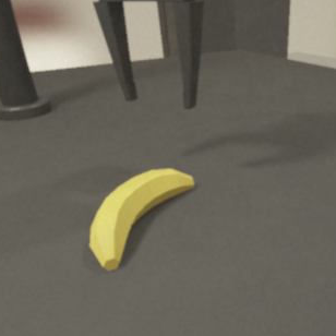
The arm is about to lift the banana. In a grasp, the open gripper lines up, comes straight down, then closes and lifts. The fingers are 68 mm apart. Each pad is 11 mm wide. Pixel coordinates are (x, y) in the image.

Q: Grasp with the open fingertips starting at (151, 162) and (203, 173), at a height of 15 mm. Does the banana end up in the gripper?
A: No
